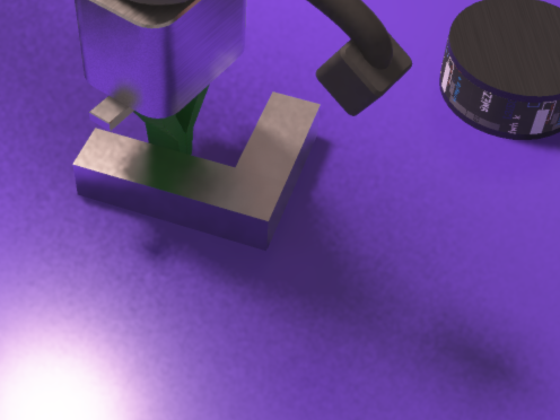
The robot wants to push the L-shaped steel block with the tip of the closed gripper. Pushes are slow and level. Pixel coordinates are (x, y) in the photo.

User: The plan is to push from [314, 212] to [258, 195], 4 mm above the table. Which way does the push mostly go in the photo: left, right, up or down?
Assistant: left

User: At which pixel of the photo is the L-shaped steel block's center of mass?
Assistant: [215, 174]

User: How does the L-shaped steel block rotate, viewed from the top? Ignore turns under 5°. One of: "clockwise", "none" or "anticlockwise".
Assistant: none
